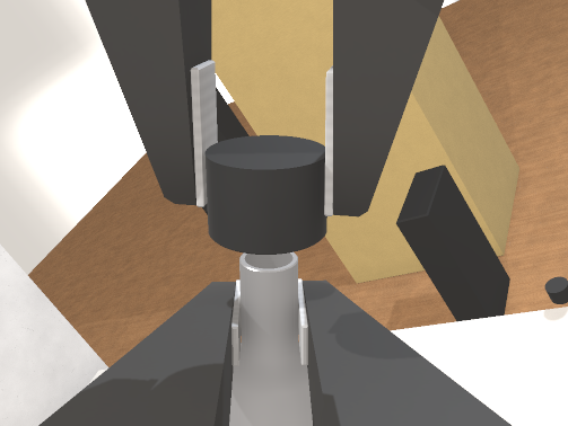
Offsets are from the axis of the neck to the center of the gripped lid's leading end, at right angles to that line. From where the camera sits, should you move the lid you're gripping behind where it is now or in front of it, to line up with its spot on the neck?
Behind

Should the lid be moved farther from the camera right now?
Yes
